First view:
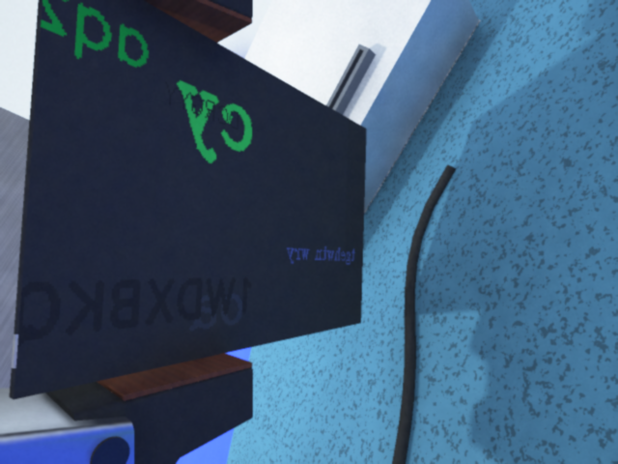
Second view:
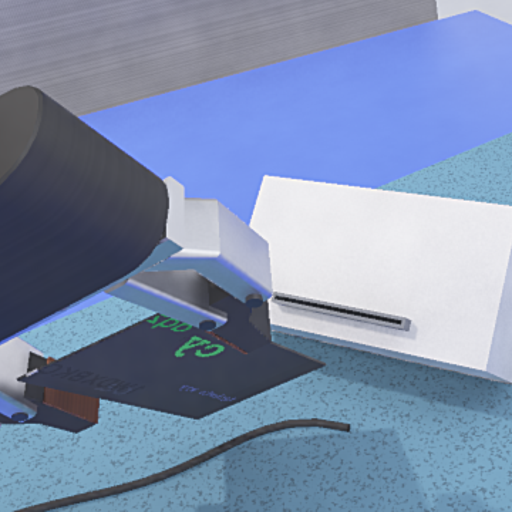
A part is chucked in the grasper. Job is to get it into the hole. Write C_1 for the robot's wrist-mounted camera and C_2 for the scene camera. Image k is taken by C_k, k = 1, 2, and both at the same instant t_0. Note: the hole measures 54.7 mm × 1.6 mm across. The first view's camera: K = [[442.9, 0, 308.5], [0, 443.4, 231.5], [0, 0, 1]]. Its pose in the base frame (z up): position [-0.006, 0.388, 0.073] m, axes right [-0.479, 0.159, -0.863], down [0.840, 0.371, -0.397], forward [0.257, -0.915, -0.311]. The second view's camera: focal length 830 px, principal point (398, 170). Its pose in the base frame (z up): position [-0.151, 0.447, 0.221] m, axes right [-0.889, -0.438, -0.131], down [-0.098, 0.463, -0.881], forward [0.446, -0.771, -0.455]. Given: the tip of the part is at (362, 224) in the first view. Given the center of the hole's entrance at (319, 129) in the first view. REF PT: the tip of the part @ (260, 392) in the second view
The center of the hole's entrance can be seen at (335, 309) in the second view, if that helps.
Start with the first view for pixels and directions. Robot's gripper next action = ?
Swing the part's tail end 2° towards the camera, pivoting on its tip. Roll it 33° clockwise, as seen from its tail end. Shift the part 22.8 mm up in the image and 30.7 mm away from the camera. Then push it straight in.
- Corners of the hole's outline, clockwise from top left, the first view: (358, 50), (362, 52), (282, 200), (279, 198)
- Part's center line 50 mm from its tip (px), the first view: (238, 202)
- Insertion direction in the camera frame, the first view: [0.53, 0.05, 0.85]
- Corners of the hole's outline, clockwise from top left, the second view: (276, 295), (400, 320), (399, 324), (275, 299)
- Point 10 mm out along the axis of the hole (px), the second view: (323, 303)
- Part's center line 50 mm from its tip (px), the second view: (175, 366)
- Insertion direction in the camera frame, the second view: [0.39, 0.34, 0.85]
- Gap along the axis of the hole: 10.1 mm
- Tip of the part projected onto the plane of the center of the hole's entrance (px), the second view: (275, 395)
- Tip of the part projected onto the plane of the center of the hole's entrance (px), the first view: (377, 226)
